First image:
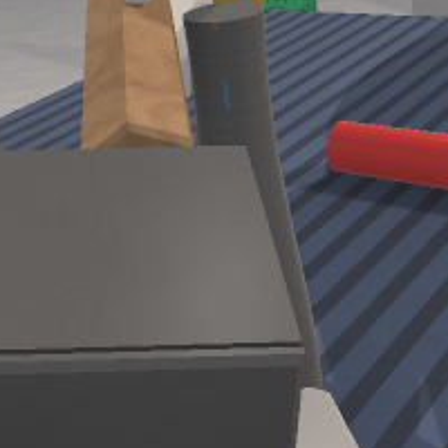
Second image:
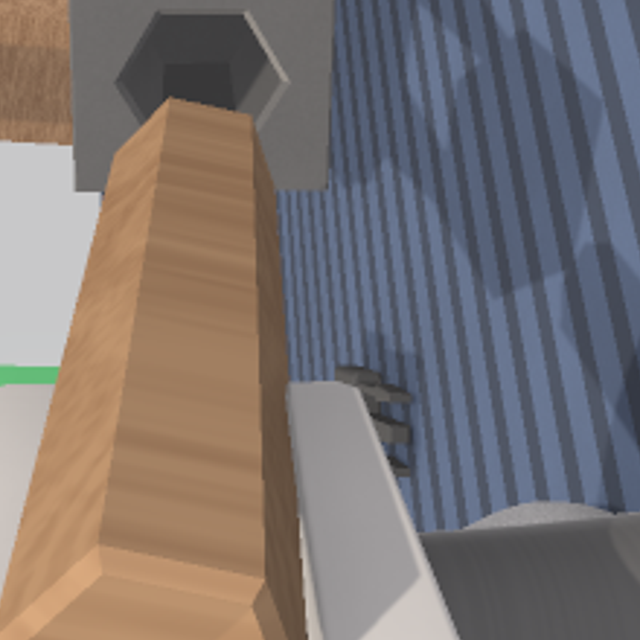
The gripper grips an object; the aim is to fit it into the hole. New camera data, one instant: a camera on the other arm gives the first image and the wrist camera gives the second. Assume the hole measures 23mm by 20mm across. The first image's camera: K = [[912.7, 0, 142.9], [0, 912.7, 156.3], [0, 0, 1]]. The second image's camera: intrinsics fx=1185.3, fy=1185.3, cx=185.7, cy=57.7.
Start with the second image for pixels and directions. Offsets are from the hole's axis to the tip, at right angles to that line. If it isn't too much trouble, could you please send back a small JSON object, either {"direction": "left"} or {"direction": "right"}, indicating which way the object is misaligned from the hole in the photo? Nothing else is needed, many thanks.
{"direction": "left"}
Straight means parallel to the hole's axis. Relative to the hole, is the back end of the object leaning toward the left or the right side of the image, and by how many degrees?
Toward the left side, 3 degrees
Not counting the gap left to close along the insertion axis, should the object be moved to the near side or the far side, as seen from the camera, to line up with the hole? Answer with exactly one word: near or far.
near
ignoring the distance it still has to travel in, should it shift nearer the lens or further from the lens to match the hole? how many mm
nearer the lens, 4 mm
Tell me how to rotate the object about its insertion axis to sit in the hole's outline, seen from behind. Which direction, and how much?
Counterclockwise, 12 degrees
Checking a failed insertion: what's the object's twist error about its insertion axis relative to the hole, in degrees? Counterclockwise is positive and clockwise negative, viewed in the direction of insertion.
-12°
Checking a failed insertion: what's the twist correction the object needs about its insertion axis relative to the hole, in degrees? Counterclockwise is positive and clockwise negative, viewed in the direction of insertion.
12°
